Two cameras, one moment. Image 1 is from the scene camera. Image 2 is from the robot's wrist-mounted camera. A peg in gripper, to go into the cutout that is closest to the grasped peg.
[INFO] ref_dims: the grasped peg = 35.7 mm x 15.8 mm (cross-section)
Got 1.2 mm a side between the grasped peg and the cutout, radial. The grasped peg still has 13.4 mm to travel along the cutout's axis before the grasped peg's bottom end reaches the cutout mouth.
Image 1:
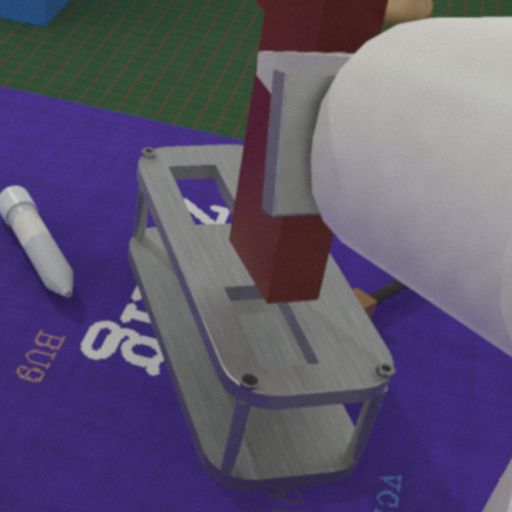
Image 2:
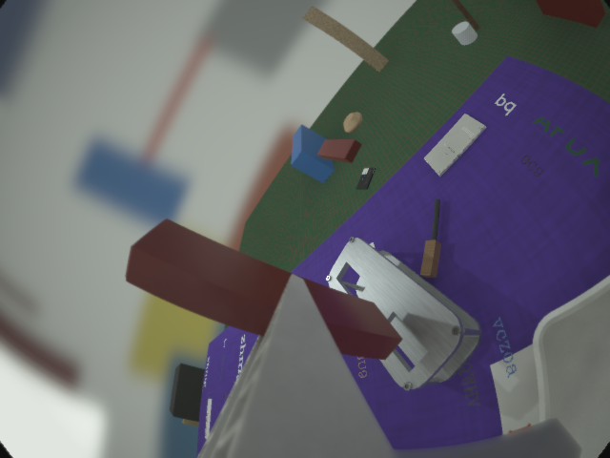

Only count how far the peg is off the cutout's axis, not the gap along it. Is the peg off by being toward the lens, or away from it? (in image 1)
Away from the lens, 7.5 mm.

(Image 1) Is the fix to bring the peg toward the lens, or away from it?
Toward the lens, 7.5 mm.

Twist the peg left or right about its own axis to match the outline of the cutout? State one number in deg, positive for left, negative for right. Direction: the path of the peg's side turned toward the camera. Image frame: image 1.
0

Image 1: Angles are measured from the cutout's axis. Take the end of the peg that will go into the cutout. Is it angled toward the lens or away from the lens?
Toward the lens

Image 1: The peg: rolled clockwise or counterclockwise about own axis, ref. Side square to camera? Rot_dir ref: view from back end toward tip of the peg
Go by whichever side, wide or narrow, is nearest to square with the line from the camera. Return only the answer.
Counterclockwise

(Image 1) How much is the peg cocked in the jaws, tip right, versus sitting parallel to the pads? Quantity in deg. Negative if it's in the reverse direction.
0

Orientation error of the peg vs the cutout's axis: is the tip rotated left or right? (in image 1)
Right

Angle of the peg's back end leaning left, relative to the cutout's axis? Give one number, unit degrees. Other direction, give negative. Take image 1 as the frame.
2
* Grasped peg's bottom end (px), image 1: (271, 272)
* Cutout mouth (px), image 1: (269, 323)
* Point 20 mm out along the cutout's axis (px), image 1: (283, 270)
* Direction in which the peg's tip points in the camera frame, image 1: [-0.05, 0.77, 0.63]
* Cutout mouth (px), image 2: (401, 340)
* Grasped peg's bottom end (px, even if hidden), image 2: (381, 329)
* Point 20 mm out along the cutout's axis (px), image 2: (380, 338)
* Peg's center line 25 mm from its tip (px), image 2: (348, 322)
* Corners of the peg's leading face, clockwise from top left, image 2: (375, 305), (401, 339), (387, 357), (363, 321)
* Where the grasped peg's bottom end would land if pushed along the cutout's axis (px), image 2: (394, 331)
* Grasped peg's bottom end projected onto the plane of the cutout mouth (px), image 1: (262, 306)

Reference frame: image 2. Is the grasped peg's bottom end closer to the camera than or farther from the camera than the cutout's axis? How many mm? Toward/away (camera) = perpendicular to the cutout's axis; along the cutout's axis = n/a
6.5 mm farther

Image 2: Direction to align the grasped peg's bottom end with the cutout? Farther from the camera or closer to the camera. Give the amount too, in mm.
6.5 mm closer
